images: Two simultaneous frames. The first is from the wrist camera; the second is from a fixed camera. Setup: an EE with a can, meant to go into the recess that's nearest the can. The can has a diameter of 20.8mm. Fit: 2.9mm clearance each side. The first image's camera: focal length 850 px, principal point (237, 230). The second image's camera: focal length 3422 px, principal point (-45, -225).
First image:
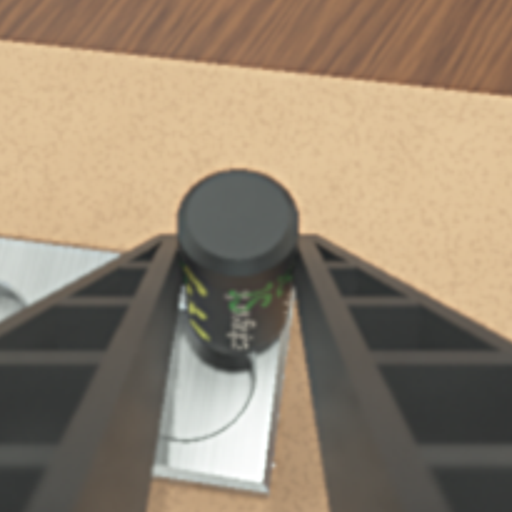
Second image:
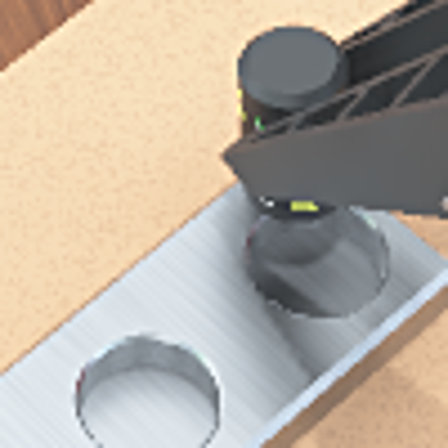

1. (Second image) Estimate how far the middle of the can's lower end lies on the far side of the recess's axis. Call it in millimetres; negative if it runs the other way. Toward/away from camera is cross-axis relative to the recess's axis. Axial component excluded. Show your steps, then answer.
The second image: bottom at (297, 186), recess at (317, 256)
The first image: bottom at (237, 310), recess at (187, 370)
Let g be the gap along the axis, d the offset away from the second image's camera, and s the offset to the right in the second image
s ≈ -5.3 mm
In the second image it looks 13.0 mm out along the axis: 0.54 g + 0.84 d + 0.01 s = 13.0
In the first image it looks 13.5 mm across the axis (right is positive): 0.98 d + 0.2 s = 13.5
Solving: g = 1.1 mm, d = 14.9 mm
=> 14.9
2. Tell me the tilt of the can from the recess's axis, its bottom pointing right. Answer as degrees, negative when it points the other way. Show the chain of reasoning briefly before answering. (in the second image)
Bottom at (297, 186)
30 mm back along its center line: (293, 87)
If it were straight, that would be at (305, 97)
The difference has a component of 13.1 px left
At about 5.31 px/mm, that's 13.1 / 5.31 = 2.5 mm
Its rear end leans asin(2.5 / 30) = 5° that way, so its bottom points right
=> 5
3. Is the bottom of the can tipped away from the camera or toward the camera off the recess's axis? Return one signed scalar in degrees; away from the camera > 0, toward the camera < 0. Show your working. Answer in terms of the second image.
If it were straight, the can would be seen about 34° from end-on
It's seen about 39° from end-on
Its rear end leans 39 - 34 = 5° away from the camera, so its bottom points toward the camera
=> -5
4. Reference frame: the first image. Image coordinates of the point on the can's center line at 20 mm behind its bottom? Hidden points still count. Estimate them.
(237, 264)
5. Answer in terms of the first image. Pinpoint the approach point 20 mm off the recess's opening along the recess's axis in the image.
(178, 342)
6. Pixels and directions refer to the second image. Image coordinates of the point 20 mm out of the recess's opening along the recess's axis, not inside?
(323, 199)
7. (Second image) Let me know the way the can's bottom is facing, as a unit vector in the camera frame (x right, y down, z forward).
[0.09, 0.71, 0.69]
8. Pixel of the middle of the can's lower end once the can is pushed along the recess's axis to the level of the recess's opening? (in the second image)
(296, 190)
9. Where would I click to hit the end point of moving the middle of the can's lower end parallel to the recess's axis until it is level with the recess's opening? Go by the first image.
(238, 312)
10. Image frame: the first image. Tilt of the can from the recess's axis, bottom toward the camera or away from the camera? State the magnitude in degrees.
6° toward
